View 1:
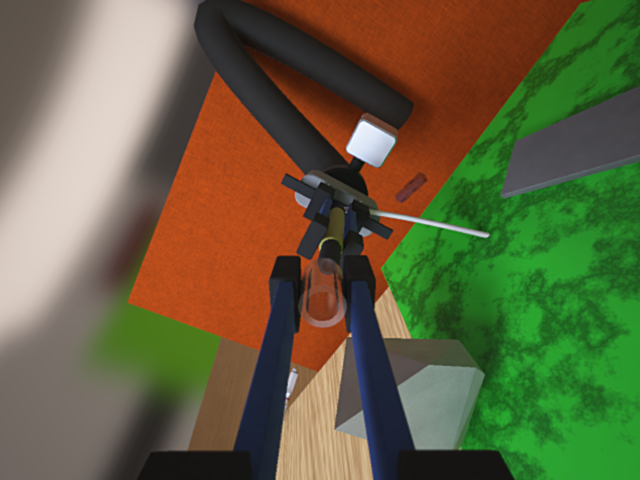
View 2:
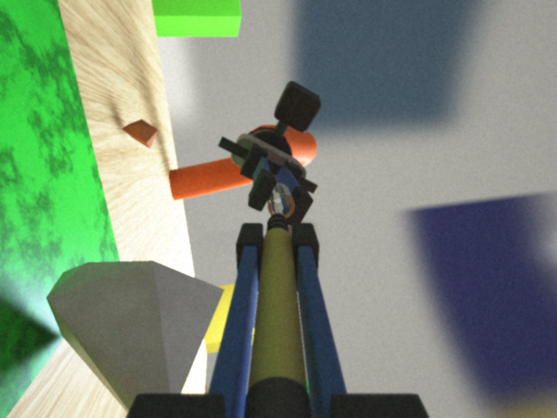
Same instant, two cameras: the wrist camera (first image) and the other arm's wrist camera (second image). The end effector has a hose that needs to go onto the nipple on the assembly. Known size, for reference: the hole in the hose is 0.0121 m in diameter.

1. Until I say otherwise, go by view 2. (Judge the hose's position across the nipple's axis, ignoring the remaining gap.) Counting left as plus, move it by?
2.5 mm
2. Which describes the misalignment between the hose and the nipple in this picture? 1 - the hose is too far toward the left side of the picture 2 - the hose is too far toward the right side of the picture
2
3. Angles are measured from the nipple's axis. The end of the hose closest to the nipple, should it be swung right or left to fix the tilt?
It should be swung left.
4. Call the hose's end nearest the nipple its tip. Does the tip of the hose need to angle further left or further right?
Further left
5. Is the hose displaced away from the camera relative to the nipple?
No
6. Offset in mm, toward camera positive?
2.0 mm
